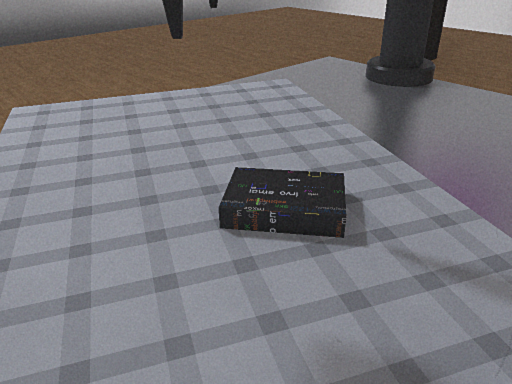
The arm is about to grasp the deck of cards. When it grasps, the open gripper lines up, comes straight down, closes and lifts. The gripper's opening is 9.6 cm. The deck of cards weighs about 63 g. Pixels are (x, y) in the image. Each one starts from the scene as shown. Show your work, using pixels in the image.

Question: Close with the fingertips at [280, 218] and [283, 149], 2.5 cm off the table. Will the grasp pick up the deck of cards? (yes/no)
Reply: Way in: clear.
Between the pads: nothing. They close 0.9 cm short of it.
Answer: no

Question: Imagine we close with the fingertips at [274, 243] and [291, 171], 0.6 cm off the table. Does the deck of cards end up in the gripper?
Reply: Way in: clear.
The fingers overlap it by 1.0 cm from their tips.
Width at the pads: 5.7 cm
Once gripped, the pads press on it head-on.
Weight: about 63 g
Center of mass: [285, 199], 0.1 cm horizontally from the middle of where it's gripped
The pads can hold that.
Answer: Yes.
